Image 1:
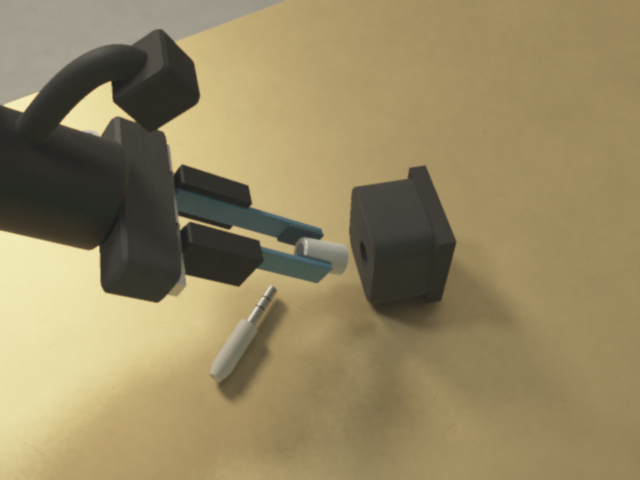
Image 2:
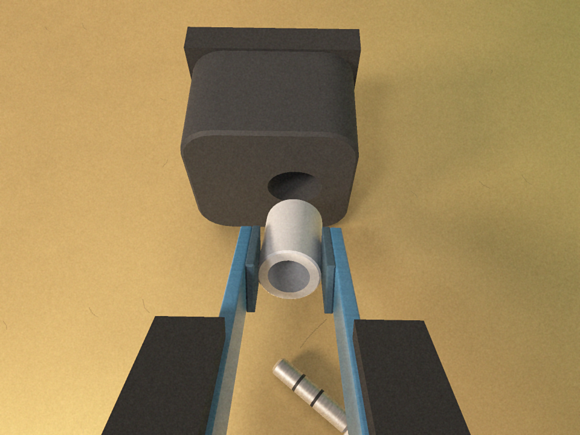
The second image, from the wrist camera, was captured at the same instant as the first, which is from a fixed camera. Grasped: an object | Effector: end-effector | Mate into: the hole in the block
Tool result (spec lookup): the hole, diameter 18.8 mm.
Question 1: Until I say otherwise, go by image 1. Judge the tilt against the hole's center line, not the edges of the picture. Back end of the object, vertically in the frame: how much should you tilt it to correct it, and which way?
17°, down
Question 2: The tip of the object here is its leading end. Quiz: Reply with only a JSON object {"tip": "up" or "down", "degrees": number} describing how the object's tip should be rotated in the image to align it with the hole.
{"tip": "up", "degrees": 17}
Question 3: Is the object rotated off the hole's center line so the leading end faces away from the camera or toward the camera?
Away
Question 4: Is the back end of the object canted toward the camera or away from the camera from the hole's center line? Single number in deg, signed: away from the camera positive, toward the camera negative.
-20
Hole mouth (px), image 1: (364, 256)
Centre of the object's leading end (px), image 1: (340, 260)
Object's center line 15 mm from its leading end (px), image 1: (318, 256)
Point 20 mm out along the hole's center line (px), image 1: (330, 261)
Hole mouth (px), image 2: (294, 187)
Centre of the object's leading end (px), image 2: (294, 222)
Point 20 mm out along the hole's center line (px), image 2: (293, 239)
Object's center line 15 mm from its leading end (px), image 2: (291, 250)
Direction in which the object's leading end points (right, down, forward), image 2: [0.07, -0.56, 0.82]
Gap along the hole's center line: 13.9 mm
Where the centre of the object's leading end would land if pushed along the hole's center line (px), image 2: (294, 187)
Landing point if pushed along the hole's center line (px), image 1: (364, 256)
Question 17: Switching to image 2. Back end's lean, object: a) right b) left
b
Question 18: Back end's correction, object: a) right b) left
a
